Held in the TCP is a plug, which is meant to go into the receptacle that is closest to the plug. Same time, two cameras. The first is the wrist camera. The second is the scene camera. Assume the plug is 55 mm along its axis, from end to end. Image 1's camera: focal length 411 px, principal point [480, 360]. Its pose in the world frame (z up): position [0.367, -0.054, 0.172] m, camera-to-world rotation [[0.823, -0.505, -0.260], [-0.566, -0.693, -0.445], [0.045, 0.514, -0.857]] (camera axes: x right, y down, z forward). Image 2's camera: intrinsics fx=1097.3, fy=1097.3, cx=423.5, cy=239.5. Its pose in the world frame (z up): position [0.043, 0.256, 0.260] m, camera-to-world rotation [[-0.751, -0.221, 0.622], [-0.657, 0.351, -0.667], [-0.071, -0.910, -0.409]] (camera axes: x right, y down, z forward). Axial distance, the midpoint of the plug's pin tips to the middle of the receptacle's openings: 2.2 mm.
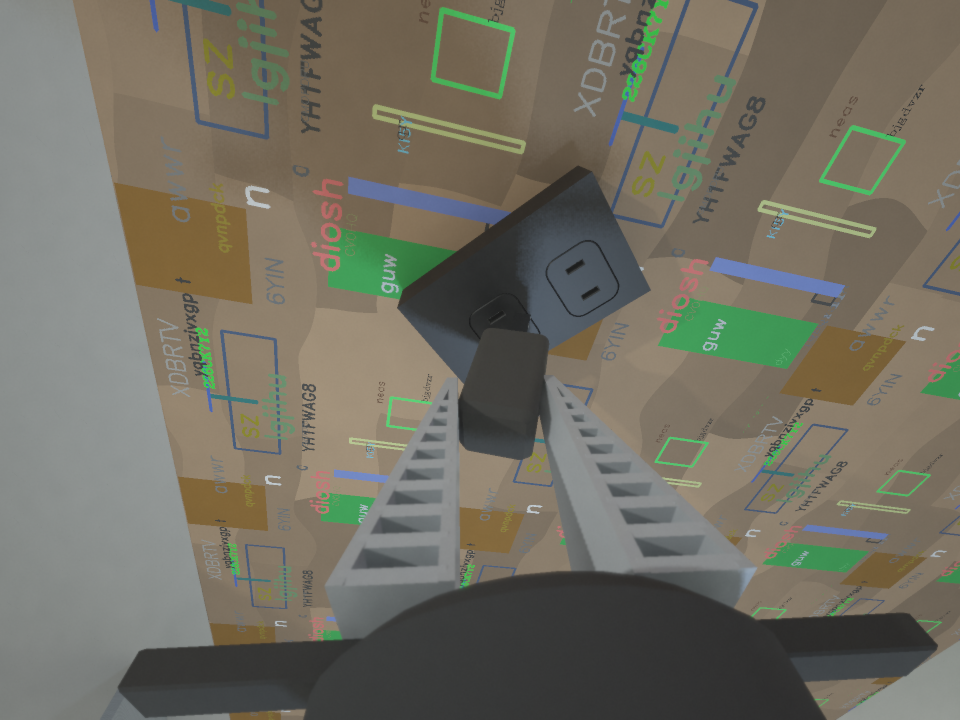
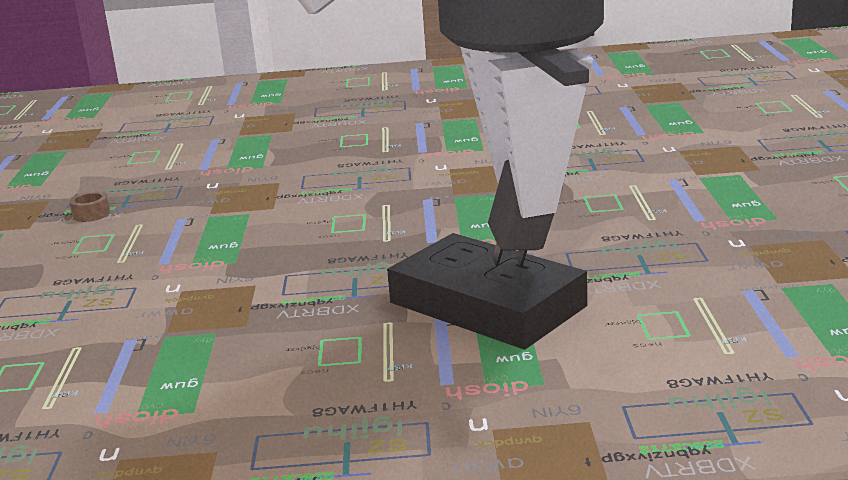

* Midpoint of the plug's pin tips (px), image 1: [521, 327]
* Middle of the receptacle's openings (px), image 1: [505, 328]
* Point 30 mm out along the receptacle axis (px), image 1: [513, 368]
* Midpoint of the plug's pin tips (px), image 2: [507, 262]
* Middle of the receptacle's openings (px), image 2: [514, 271]
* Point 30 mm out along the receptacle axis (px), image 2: [512, 214]
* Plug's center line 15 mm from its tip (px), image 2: [514, 238]
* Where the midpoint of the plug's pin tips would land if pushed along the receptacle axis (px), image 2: [507, 266]
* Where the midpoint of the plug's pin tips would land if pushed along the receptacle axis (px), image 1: [521, 325]

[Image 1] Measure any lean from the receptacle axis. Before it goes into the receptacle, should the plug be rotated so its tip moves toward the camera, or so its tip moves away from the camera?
It should be rotated so its tip moves away from the camera.

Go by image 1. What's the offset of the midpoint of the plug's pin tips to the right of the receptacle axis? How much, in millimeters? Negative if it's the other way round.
6.6

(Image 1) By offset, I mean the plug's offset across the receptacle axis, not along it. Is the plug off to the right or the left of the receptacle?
It's off to the right.

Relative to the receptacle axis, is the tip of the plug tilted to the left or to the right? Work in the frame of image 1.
Right

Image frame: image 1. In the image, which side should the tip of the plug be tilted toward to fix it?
Left

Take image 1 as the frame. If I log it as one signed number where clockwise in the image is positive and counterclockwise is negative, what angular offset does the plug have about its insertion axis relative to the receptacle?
35°

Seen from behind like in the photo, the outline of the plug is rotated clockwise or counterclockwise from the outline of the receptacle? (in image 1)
clockwise
